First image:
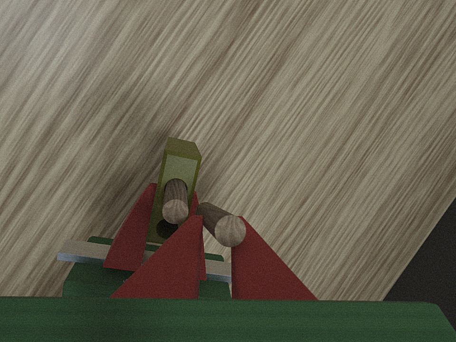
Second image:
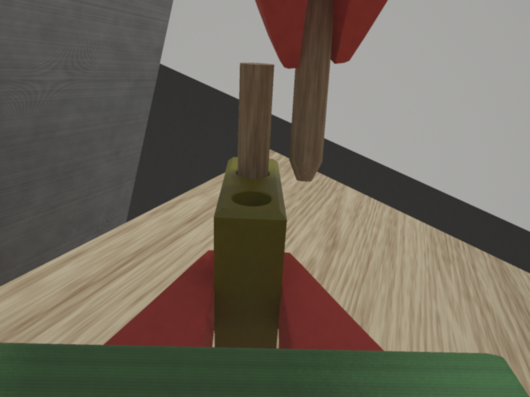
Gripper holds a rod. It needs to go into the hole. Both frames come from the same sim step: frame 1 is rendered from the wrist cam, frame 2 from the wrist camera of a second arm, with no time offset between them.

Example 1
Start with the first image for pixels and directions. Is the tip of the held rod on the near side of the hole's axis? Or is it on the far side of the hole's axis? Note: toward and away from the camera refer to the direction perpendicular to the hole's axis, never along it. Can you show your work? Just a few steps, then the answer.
The first image: tip at [203, 211], hole at [167, 229]
The second image: tip at [304, 180], hole at [251, 197]
Let g be the gap along the axis, d the offset away from the first image's camera, and s the offset to the right in the first image
s ≈ 21.3 mm
In the first image it looks -11.0 mm out along the axis: 0.37 g + 0.92 d - 0.14 s = -11.0
In the second image it looks 6.7 mm out along the axis: 0.92 g - 0.38 d + 0.11 s = 6.7
Solving: g = 1.0 mm, d = -9.1 mm
Final answer: near side
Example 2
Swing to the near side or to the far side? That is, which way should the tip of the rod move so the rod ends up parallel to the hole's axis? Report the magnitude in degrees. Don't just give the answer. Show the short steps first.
Tip at [203, 211]
50 mm back along its center line: [220, 223]
If it were straight, that would be at [213, 250]
The difference has a component of 24.3 px to the near side
At about 2.24 px/mm, that's 24.3 / 2.24 = 10.8 mm
Its rear end leans asin(10.8 / 50) = 12° that way, so its tip points to the far side
Final answer: near side, 12°
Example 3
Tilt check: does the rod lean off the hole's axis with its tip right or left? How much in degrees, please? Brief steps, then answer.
Tip at [203, 211]
50 mm back along its center line: [220, 223]
If it were straight, that would be at [213, 250]
The difference has a component of 8.5 px right
At about 2.39 px/mm, that's 8.5 / 2.39 = 3.6 mm
Its rear end leans asin(3.6 / 50) = 4° that way, so its tip points left
Final answer: left, 4°
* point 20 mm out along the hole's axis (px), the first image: [166, 243]
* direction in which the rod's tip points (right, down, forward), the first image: [-0.21, 0.02, 0.98]
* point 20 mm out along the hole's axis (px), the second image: [254, 134]
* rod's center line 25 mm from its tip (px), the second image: [309, 107]
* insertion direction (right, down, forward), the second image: [-0.05, 0.92, 0.39]
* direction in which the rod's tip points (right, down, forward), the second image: [-0.05, 0.98, 0.17]
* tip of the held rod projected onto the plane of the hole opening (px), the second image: [303, 183]
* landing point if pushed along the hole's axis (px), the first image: [203, 210]
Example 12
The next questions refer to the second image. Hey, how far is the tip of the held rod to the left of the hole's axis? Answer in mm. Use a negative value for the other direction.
-16.8
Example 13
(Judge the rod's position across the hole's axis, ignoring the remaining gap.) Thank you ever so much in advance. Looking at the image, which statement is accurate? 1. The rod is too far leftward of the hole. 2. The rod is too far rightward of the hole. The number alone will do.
2
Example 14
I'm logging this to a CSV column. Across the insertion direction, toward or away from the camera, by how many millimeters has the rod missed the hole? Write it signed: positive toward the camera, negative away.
-16.0
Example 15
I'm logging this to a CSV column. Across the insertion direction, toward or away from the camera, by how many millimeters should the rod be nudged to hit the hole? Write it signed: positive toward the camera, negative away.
16.0
